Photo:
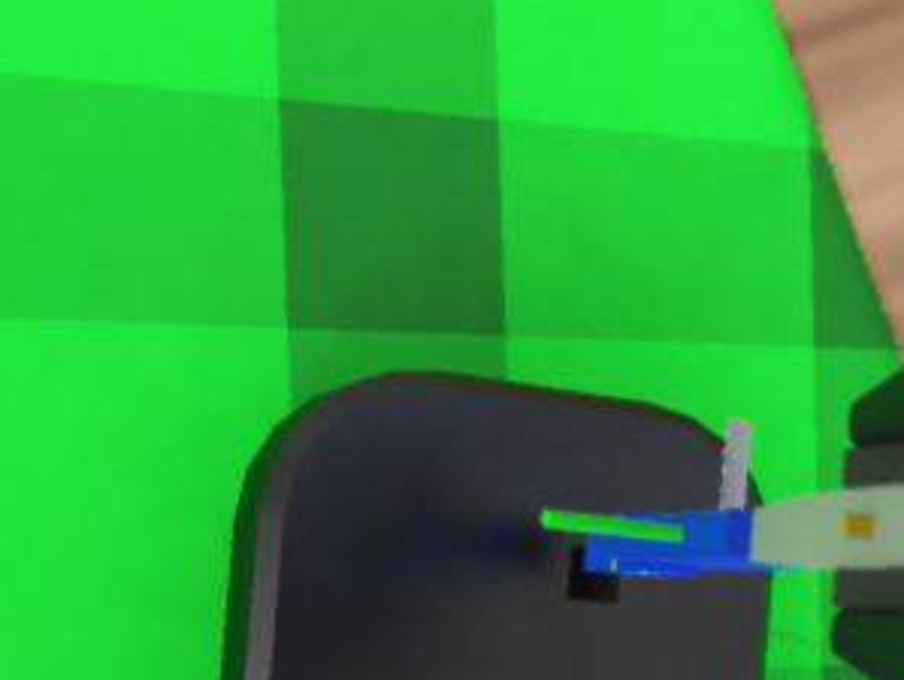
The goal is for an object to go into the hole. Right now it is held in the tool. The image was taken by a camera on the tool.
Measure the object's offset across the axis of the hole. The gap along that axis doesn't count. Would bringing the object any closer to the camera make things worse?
Yes
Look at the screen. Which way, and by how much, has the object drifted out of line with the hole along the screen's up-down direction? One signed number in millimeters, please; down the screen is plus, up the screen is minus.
-2.0 mm
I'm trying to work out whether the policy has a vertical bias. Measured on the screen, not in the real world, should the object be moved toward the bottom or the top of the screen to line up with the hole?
Bottom
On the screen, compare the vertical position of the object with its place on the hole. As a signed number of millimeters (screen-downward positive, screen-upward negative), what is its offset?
-2.0 mm
